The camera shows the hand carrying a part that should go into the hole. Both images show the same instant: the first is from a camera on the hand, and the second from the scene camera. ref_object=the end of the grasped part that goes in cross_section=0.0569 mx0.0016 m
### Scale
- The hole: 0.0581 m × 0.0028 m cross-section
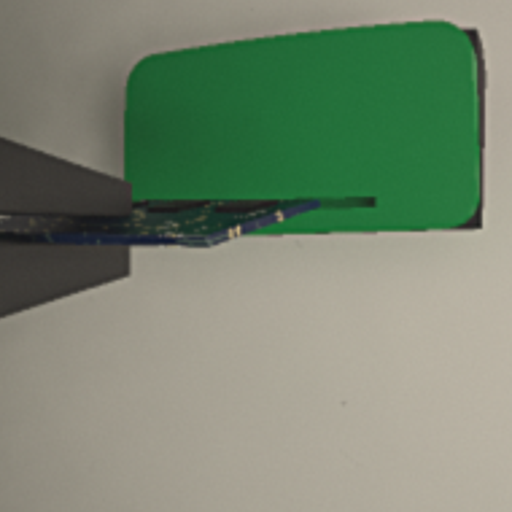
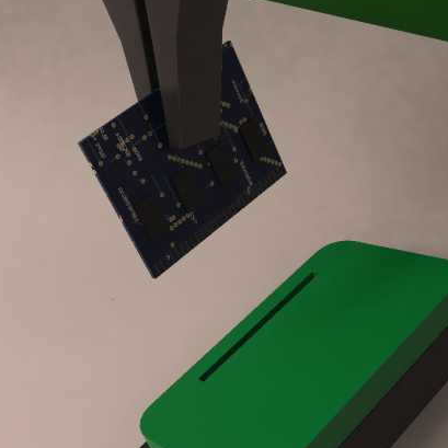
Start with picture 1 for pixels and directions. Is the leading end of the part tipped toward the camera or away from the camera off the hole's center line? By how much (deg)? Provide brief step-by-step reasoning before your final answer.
Leading end at (192, 203)
30 mm back along its center line: (105, 224)
If it were straight, that would be at (103, 201)
The difference has a component of 1.6 px toward the camera
At about 4.47 px/mm, that's 1.6 / 4.47 = 0.4 mm
Its tail end leans asin(0.4 / 30) = 1° that way, so its leading end points away from the camera
Final answer: away, 1°
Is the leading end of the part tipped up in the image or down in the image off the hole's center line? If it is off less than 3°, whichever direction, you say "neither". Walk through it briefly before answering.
Leading end at (192, 203)
30 mm back along its center line: (105, 224)
If it were straight, that would be at (103, 201)
The difference has a component of 22.8 px down in the image
At about 6.13 px/mm, that's 22.8 / 6.13 = 3.7 mm
Its tail end leans asin(3.7 / 30) = 7° that way, so its leading end points up in the image
Final answer: up
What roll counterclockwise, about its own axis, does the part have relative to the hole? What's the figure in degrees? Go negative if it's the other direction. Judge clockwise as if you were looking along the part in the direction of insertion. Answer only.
-2
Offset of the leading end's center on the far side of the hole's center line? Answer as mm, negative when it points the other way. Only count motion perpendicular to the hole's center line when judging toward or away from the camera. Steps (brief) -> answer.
Picture 1: leading end at (192, 203), hole at (270, 206)
Picture 2: leading end at (222, 223), hole at (260, 323)
Let g be the gap along the axis, d the offset away from picture 1's camera, and s the offset downward in picture 1
s ≈ -0.2 mm
In picture 1 it looks 16.5 mm out along the axis: 0.41 g + 0.91 d = 16.5
In picture 2 it looks 32.0 mm out along the axis: 0.8 g + 0.31 d + 0.51 s = 32.0
Solving: g = 40.1 mm, d = 0.1 mm
Final answer: 0.1
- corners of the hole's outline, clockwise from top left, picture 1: (178, 205), (375, 196), (375, 207), (178, 215)
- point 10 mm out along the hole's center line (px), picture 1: (254, 205)
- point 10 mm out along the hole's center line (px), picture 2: (251, 300)
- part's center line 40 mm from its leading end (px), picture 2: (164, 103)
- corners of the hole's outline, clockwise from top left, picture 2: (197, 379), (312, 271), (318, 273), (203, 381)
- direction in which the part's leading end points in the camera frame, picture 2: [0.45, 0.80, 0.40]
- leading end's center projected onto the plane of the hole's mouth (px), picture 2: (261, 323)
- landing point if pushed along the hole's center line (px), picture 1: (269, 205)
